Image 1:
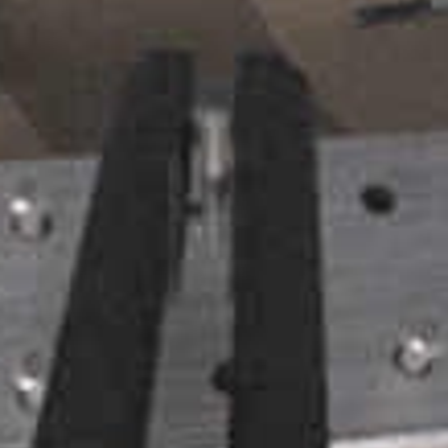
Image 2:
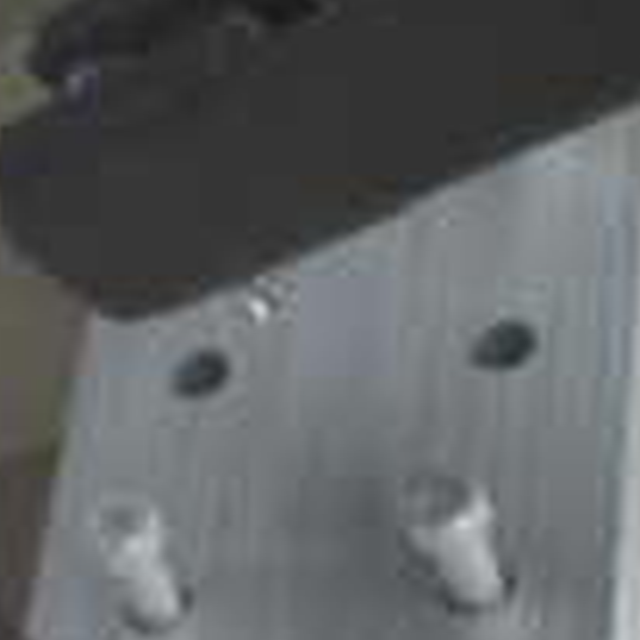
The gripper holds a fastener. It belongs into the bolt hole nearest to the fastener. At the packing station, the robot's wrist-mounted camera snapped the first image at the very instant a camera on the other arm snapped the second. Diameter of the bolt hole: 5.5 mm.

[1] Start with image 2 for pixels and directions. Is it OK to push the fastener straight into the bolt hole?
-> Not yet. Swing the fastener's back end 10 degrees right, pivoting on its tip. Shift the fastener 7 mm left and 4 mm away from the camera. Then slide it straight in.
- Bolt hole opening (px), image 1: (208, 211)
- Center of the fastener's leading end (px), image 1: (214, 238)
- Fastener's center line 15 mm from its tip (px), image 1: (214, 165)
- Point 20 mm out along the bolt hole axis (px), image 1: (217, 137)
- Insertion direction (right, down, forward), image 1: [-0.09, 0.61, 0.79]
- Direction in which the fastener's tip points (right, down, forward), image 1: [-0.02, 0.74, 0.67]
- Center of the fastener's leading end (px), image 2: (267, 305)
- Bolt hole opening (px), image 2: (199, 373)
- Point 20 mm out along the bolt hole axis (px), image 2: (121, 208)
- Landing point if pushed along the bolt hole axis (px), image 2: (296, 370)
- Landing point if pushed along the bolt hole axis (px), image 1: (211, 264)
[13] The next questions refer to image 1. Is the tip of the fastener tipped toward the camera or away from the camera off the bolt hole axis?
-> Toward
